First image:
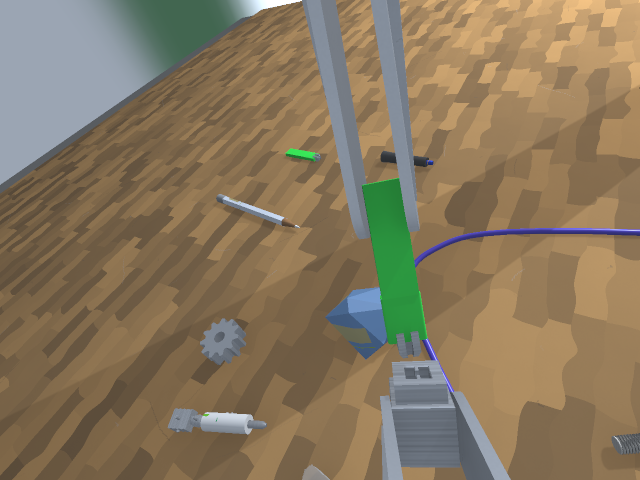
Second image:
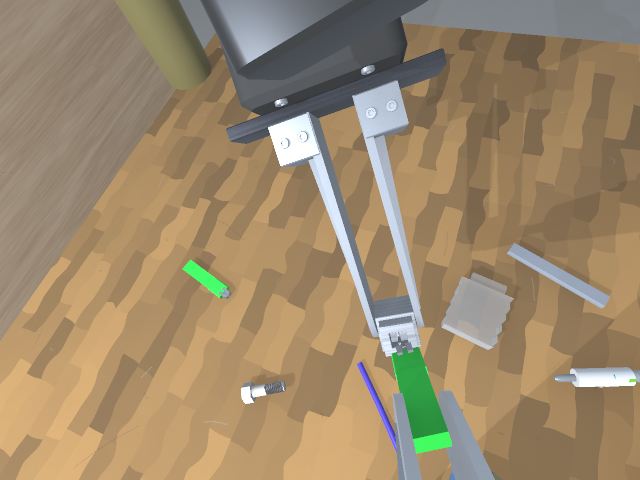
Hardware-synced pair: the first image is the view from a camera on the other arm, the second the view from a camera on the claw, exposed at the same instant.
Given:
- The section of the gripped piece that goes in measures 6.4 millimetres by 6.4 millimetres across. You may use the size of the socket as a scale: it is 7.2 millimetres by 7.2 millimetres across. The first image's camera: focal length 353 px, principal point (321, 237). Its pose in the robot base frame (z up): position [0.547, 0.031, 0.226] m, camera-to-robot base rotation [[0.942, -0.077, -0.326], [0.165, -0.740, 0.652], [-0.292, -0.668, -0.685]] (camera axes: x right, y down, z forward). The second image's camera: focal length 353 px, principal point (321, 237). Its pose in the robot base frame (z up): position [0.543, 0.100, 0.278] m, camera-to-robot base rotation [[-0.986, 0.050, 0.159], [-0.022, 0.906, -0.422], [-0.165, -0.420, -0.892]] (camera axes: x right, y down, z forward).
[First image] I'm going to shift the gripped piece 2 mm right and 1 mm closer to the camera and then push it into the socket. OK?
Not yet. Swing the gripped piece's back end 4° right and 5° farther from the camera, pivoting on its leading end. Twist it 4° clockwise, as seen from its back end. Then make that move, and guide it straight in.
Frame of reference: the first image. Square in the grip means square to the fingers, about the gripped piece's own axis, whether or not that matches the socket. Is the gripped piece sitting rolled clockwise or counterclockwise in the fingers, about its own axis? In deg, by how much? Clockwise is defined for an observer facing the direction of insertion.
Counterclockwise, 11°
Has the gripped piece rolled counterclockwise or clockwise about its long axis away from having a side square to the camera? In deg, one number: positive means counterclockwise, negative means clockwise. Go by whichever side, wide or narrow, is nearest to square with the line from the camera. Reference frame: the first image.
+5
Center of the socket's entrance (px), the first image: (417, 372)
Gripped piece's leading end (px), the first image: (409, 353)
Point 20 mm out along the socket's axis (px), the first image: (411, 307)
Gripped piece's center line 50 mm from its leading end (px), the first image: (382, 190)
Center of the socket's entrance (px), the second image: (399, 339)
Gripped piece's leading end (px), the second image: (404, 348)
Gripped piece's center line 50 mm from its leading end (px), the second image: (429, 436)
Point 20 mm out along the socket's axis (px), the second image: (402, 368)
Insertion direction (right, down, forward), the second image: [0.14, -0.27, 0.95]
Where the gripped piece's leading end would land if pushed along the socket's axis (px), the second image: (403, 341)
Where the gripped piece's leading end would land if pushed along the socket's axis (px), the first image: (411, 370)
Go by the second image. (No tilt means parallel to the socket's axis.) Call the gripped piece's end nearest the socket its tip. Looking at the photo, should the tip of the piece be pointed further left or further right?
It should be pointed further right.
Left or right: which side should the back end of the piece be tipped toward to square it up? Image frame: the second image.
Left
